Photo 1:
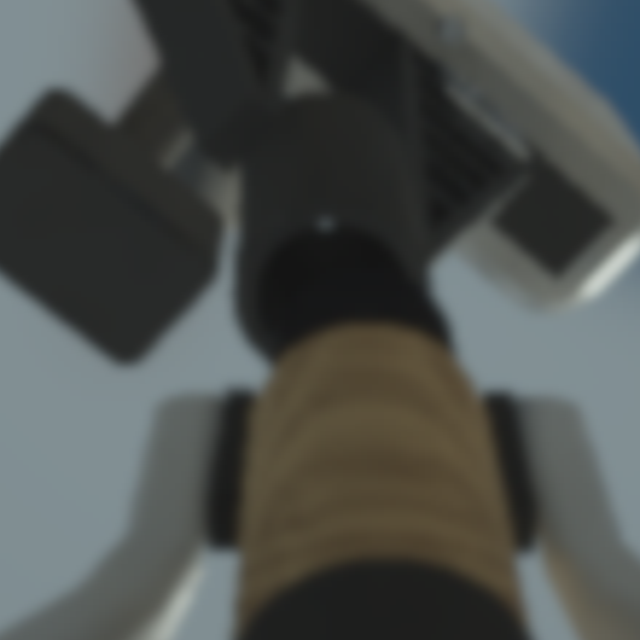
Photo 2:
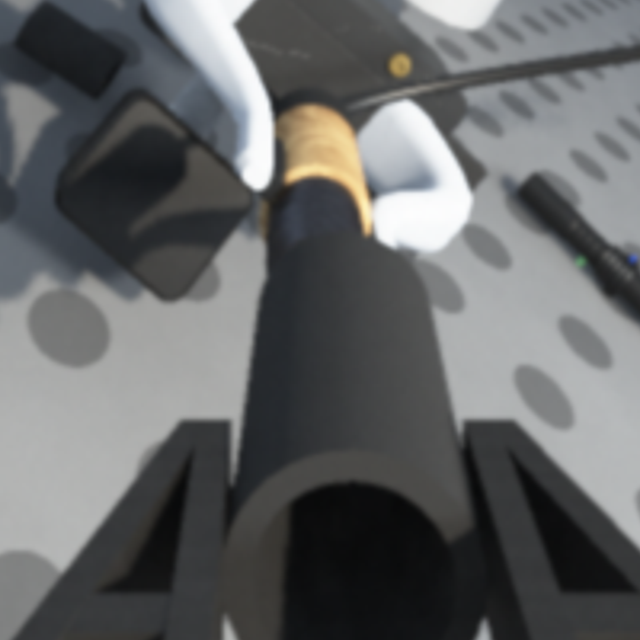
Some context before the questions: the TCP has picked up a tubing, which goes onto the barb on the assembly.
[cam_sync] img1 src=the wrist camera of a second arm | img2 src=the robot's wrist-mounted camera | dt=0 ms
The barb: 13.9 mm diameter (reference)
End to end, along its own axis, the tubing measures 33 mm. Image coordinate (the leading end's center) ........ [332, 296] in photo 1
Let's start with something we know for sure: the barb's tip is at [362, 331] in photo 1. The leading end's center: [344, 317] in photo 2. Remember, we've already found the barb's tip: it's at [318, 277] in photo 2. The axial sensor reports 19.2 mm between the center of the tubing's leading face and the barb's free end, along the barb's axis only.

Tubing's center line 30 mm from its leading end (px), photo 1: [322, 178]
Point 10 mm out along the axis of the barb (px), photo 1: [359, 280]
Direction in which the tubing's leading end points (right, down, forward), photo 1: [0.05, 0.32, -0.95]
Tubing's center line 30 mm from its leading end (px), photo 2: [352, 545]
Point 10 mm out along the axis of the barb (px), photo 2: [321, 321]
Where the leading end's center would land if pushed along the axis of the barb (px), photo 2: [334, 232]
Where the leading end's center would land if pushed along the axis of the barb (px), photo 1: [334, 396]
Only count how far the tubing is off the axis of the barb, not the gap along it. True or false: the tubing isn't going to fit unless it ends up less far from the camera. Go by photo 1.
True
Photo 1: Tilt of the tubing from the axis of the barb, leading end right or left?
Right
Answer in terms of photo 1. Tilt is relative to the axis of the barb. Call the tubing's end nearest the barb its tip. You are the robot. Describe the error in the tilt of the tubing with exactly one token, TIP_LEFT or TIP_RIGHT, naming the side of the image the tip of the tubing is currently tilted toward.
TIP_RIGHT
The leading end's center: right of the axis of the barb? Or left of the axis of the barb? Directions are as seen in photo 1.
Left
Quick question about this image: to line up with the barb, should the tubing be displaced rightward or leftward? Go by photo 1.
It should be displaced rightward.
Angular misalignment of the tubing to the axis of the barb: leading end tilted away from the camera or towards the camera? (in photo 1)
Away
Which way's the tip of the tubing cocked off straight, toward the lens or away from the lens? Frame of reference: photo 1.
Away
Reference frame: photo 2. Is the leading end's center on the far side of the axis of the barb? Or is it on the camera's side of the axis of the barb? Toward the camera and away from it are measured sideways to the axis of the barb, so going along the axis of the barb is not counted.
Camera's side
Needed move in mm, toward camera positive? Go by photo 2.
-5.4 mm
